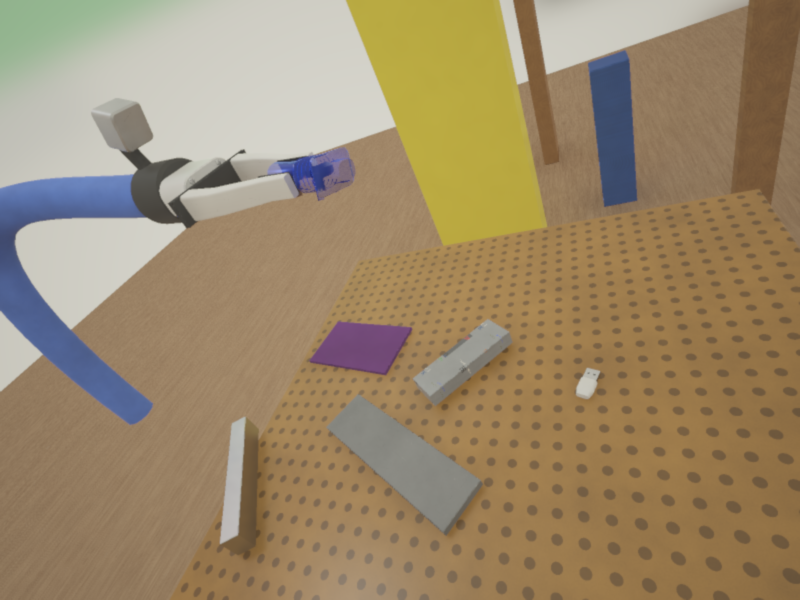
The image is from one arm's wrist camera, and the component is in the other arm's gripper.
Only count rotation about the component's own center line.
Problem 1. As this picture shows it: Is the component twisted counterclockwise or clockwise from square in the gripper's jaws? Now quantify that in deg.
Clockwise, 15°
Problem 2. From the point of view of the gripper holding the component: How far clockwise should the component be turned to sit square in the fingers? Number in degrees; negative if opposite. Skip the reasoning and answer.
15
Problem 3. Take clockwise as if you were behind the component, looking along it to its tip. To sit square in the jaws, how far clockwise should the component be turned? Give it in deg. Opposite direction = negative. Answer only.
15
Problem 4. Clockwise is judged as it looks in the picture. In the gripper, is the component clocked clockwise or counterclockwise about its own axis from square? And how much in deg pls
Clockwise, 15°
